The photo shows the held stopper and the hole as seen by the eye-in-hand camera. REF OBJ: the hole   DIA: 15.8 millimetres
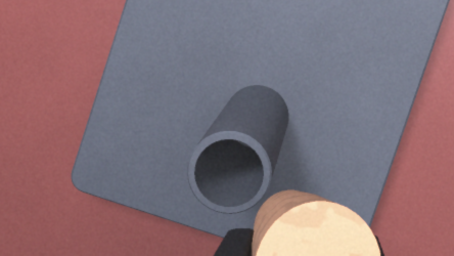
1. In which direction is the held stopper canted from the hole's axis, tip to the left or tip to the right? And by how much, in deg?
left, 4.0°
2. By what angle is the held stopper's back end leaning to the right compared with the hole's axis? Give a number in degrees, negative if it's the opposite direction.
4.0
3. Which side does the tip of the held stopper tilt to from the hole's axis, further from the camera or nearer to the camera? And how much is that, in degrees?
further, 21.5°
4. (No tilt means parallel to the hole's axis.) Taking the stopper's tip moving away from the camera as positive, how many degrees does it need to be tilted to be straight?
-21.5°
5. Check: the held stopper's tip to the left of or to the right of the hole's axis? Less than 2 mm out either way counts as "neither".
right
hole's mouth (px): [229, 173]
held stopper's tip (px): [289, 227]
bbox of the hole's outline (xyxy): [194, 139, 263, 206]
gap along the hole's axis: 22.0 mm
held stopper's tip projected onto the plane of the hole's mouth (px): [298, 180]
